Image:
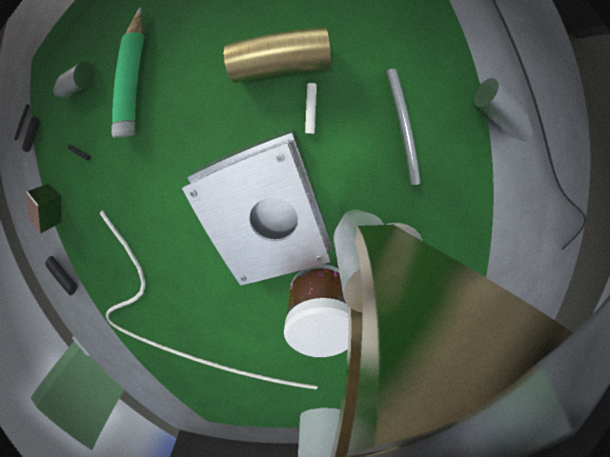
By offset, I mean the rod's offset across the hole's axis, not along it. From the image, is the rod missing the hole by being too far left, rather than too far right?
No
